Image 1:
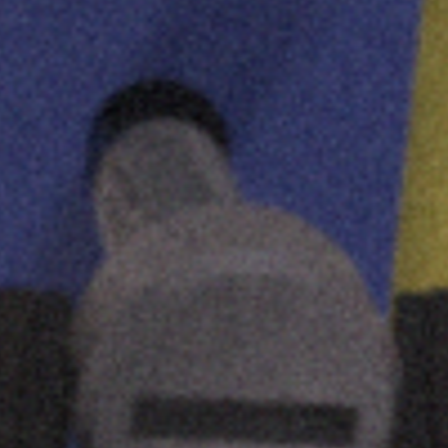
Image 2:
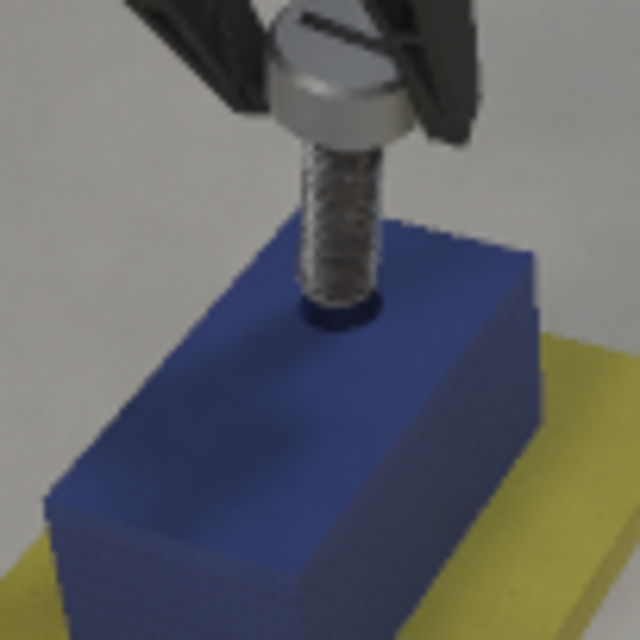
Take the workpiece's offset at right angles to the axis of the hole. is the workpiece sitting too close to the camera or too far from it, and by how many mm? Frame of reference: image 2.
too close to the camera, 1.5 mm
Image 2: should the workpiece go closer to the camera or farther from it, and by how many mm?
farther from the camera, 1.5 mm
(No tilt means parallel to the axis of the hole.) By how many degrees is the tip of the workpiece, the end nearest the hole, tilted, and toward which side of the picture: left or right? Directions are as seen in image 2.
6° to the left
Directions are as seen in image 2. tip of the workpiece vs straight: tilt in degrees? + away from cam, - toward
+11°
